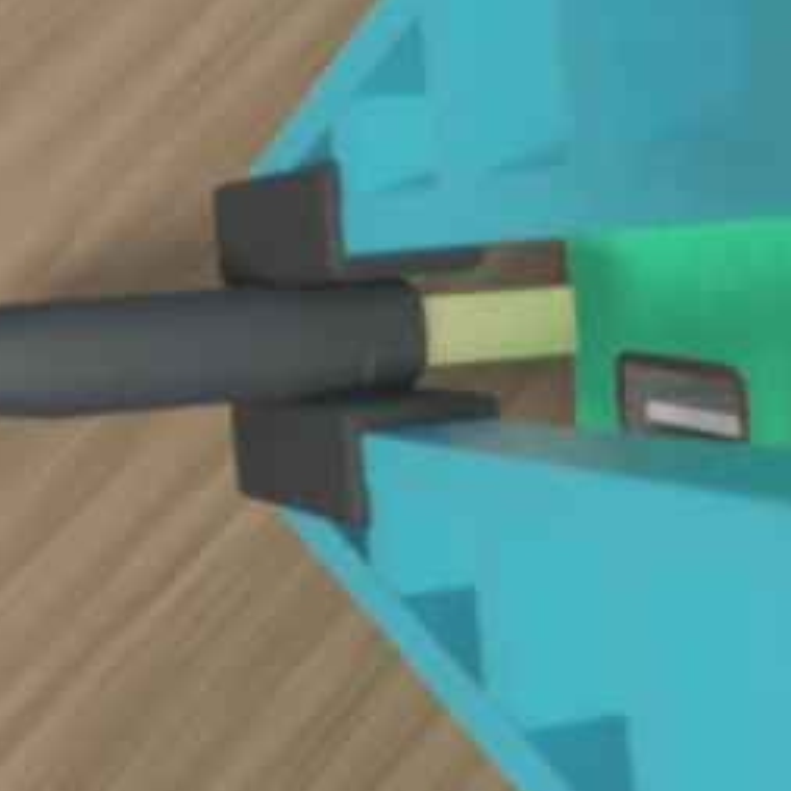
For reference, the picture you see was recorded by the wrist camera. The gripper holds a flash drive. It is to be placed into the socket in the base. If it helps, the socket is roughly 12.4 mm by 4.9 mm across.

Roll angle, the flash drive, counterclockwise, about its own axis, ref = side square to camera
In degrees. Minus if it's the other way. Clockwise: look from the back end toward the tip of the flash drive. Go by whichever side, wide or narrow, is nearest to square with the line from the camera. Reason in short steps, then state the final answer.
Across its tip, its midline runs from (524, 287) to (530, 351)
Square to the camera, that would run from (524, 287) to (531, 351)
So it's rolled about 2° clockwise
=> -2
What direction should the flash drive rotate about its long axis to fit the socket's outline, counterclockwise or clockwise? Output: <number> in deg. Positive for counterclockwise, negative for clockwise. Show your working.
Across its tip, its midline runs from (524, 287) to (530, 351)
Matched to the socket, that would run from (526, 287) to (529, 351)
So it's rolled about 4° counterclockwise
=> -4
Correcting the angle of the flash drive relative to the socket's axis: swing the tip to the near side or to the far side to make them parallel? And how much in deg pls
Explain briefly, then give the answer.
If it were straight, the flash drive would be seen about 58° from end-on
It's seen about 57° from end-on
Its back end leans 58 - 57 = 1° to the near side, so its tip points to the far side
=> 1° to the near side
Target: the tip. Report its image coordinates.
(527, 319)
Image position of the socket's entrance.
(679, 406)
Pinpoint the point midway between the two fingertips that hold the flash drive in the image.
(290, 334)
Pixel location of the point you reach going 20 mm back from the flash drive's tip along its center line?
(266, 339)
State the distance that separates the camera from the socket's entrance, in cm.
12.4 cm
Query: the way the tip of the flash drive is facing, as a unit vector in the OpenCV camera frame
[0.95, -0.04, 0.30]
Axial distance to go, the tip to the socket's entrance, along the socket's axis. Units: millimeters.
11.5 mm
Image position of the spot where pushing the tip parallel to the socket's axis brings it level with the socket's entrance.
(666, 306)
